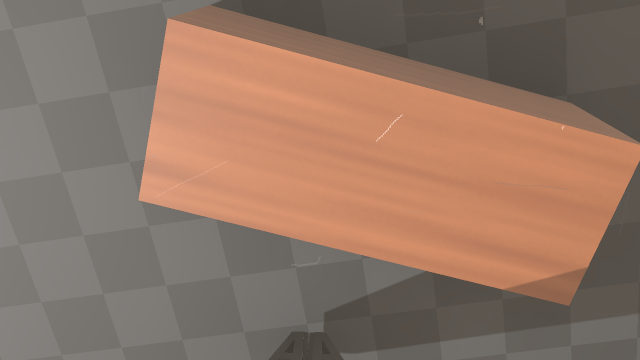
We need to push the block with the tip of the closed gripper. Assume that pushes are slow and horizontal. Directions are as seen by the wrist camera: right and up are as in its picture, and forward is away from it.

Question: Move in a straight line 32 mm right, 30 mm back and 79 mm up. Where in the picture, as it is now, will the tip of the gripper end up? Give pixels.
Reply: [445, 48]

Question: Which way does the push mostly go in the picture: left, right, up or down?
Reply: up

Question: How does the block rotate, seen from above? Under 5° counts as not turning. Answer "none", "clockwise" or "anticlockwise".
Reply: anticlockwise
